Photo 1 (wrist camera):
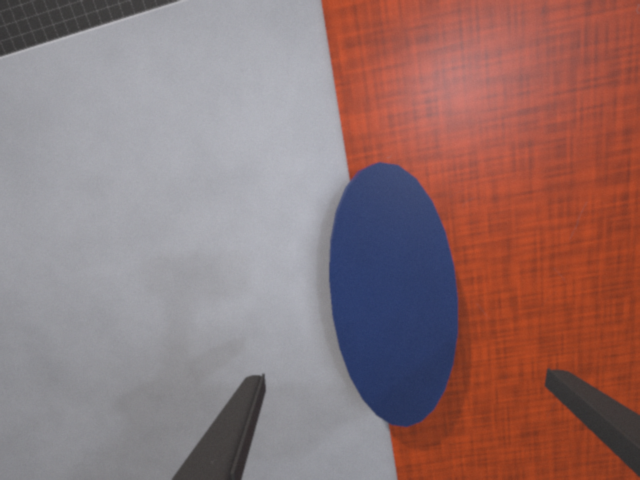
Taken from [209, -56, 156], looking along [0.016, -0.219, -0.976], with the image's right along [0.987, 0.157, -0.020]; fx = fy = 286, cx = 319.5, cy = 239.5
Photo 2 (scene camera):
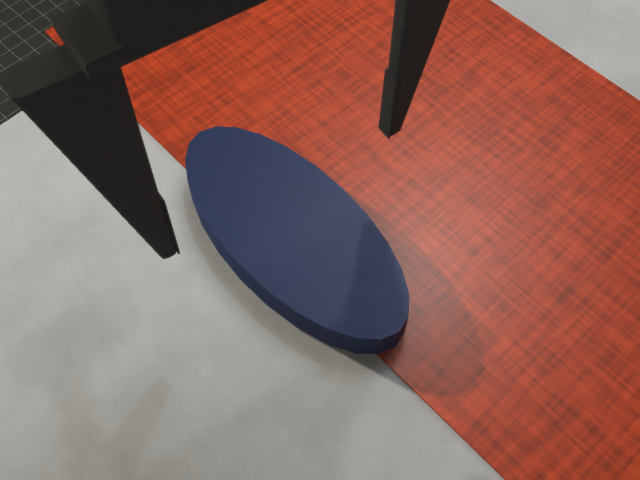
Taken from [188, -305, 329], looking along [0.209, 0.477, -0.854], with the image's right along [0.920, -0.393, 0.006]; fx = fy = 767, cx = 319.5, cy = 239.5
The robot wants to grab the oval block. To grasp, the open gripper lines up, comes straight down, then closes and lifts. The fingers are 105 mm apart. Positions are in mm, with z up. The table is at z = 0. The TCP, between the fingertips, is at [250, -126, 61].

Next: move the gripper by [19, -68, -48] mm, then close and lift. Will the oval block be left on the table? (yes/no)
yes
